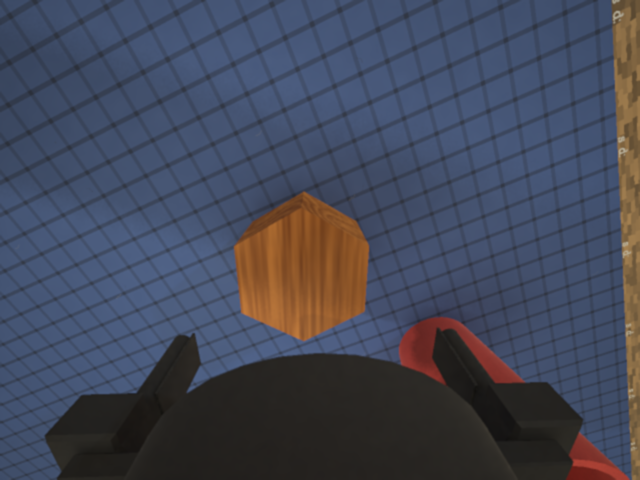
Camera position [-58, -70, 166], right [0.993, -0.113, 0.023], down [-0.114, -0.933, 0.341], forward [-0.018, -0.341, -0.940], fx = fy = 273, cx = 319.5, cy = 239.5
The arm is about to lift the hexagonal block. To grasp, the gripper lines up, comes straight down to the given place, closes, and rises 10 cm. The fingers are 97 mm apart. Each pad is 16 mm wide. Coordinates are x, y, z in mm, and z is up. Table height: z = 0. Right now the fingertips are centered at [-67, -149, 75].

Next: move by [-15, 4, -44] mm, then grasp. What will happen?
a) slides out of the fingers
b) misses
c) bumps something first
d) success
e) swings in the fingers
d

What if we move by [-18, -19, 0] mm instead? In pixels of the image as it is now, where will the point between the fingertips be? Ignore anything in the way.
[281, 385]

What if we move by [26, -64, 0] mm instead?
[386, 445]

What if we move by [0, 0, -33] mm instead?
[316, 301]

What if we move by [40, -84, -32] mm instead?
[396, 410]

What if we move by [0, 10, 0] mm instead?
[314, 325]

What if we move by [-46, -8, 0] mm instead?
[213, 373]

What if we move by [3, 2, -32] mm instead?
[322, 297]

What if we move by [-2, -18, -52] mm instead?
[315, 310]
